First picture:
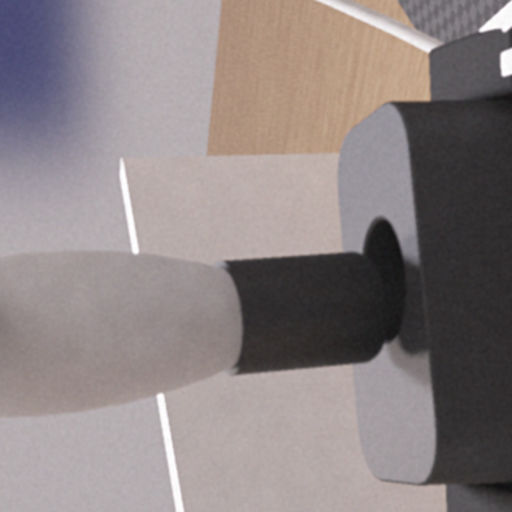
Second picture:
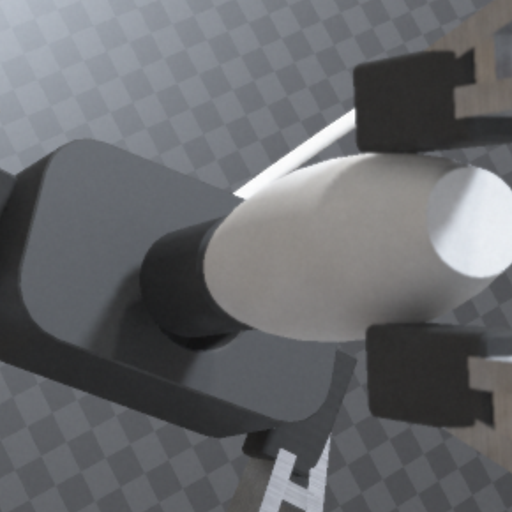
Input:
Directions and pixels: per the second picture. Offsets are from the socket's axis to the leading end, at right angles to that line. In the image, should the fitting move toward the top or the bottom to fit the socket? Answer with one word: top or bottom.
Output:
bottom
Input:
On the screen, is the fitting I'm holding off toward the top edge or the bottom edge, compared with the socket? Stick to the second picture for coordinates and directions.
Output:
top
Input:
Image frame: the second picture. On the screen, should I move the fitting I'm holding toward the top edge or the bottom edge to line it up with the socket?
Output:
bottom
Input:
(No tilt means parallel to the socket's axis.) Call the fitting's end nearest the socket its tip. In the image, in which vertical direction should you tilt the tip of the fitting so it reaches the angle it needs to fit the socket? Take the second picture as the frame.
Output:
Down
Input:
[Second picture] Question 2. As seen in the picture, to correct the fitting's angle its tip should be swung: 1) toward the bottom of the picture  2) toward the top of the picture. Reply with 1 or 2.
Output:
1
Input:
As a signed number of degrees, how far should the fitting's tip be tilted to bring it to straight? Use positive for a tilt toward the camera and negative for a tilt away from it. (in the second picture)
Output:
+7.0°
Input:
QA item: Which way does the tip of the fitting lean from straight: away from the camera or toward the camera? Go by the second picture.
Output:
The tip leans 7.0° away from the camera.
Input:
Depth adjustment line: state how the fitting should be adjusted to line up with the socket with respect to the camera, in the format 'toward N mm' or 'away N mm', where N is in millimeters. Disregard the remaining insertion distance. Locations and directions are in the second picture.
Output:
away 3.4 mm
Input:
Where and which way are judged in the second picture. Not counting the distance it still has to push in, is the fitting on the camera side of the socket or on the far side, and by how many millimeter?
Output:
On the camera side, 3.4 mm.
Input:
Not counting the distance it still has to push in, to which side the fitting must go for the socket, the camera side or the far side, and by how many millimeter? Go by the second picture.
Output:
To the far side, 3.4 mm.
